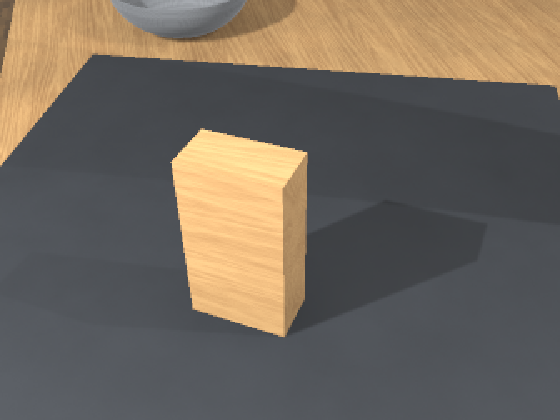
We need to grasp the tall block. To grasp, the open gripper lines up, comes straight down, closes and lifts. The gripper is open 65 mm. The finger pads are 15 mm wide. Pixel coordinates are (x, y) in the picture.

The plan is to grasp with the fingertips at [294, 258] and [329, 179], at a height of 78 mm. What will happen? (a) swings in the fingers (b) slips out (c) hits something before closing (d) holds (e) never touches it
d
